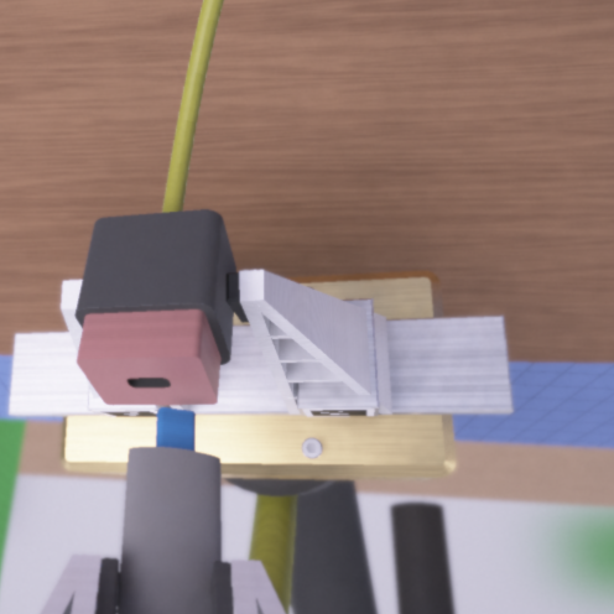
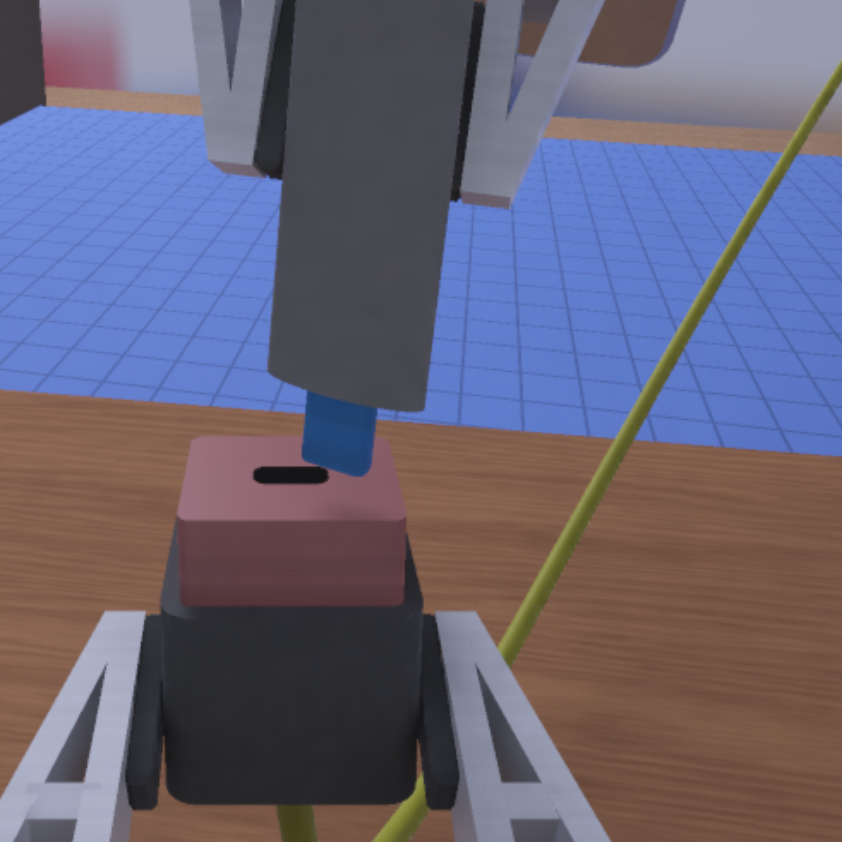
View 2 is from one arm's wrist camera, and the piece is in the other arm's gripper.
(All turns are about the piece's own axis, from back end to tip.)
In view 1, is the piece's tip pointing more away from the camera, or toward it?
away
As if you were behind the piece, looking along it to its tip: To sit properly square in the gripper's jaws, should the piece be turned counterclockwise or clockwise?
counterclockwise
